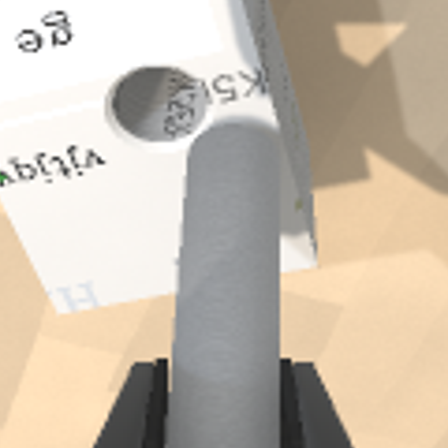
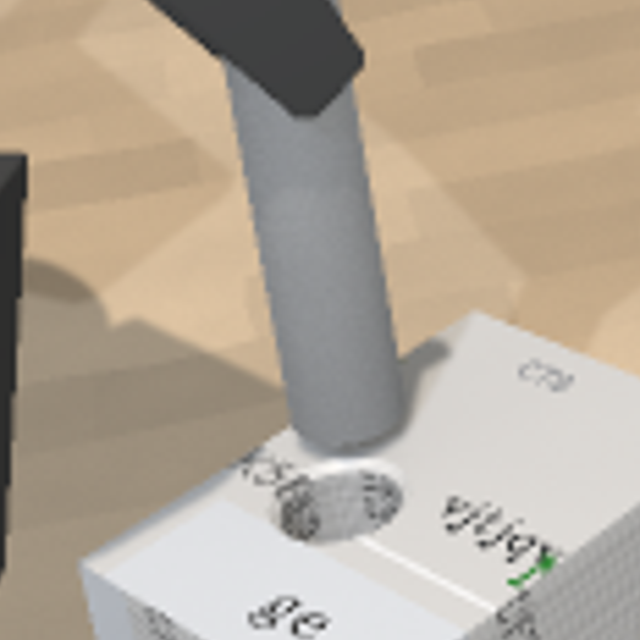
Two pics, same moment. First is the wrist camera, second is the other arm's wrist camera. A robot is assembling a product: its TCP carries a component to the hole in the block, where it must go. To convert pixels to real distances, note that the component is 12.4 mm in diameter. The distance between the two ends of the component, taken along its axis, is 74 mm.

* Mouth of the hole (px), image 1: [159, 109]
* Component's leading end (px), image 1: [233, 160]
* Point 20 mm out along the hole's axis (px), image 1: [152, 207]
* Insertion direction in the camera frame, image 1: [0.00, -0.77, 0.64]
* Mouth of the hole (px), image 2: [339, 498]
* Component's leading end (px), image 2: [348, 410]
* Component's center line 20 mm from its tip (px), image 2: [319, 247]
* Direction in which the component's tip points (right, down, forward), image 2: [0.12, 0.92, 0.37]
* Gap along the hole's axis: 3 mm
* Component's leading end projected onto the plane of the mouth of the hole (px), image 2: [352, 433]
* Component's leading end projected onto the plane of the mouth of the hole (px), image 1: [233, 147]
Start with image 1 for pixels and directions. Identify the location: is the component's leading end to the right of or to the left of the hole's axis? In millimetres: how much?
10 mm right
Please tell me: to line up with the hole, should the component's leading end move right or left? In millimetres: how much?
10 mm left
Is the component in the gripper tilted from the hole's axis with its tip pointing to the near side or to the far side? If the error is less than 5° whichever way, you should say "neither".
neither
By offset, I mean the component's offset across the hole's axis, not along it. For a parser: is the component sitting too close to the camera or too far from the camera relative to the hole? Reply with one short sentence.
It is too far from the camera.
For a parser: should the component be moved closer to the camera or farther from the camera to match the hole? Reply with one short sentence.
It should be moved closer to the camera.
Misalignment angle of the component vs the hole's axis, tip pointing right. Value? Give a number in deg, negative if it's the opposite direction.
2
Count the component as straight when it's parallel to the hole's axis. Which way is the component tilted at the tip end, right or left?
Right
